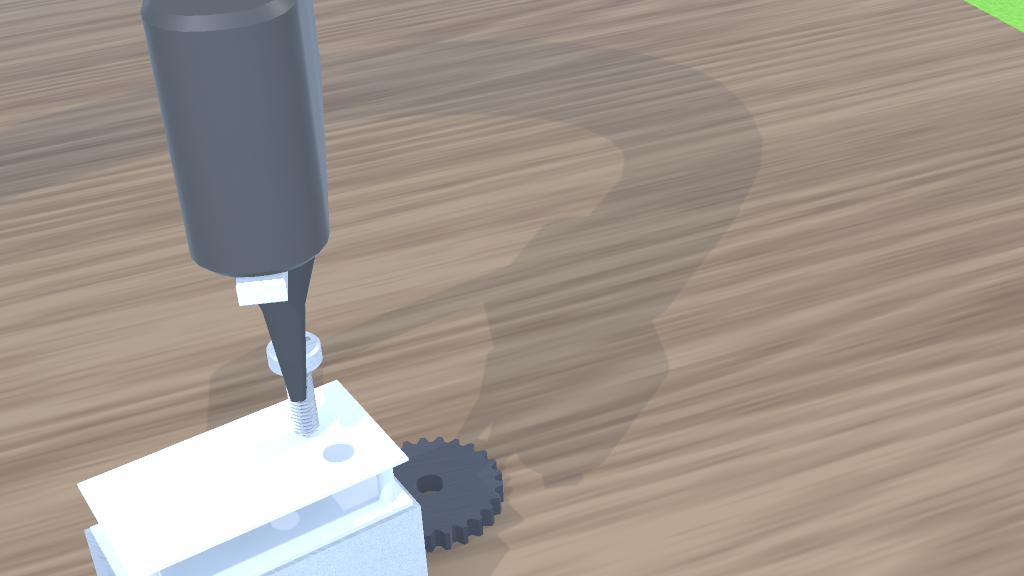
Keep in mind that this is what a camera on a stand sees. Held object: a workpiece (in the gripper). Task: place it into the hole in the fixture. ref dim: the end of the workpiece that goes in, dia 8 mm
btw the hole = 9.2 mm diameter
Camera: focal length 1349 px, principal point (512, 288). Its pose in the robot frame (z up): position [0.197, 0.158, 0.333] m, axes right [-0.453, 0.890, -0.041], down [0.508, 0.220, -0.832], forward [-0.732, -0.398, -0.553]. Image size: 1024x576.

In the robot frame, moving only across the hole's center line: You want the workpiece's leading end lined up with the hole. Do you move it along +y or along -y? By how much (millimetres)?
+y, 12.3 mm

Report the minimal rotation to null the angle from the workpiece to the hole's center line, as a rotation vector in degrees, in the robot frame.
[0, 0, 0]

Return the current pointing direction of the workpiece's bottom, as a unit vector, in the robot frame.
[0.00, 0.00, -1.00]

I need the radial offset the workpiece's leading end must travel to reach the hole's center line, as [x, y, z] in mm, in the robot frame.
[2.3, 12.3, 0.0]

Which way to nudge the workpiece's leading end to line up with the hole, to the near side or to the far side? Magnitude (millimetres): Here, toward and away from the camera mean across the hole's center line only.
Near side, 9.6 mm

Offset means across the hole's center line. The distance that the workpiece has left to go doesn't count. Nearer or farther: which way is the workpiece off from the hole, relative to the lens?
Farther

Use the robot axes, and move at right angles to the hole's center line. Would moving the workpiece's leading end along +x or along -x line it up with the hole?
+x

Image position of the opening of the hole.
(338, 449)

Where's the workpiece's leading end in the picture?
(306, 427)

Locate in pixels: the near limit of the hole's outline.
(339, 460)

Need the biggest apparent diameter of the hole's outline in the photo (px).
32 px

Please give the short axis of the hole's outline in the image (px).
20 px

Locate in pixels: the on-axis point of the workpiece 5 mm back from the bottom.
(304, 414)

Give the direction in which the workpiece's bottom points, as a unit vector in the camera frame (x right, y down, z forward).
[0.04, 0.83, 0.55]

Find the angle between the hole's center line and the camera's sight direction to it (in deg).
50 degrees

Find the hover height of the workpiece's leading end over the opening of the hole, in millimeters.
2.5 mm

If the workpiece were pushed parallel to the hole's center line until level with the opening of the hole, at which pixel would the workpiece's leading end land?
(307, 434)

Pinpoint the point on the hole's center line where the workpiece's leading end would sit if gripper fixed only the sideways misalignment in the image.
(337, 443)
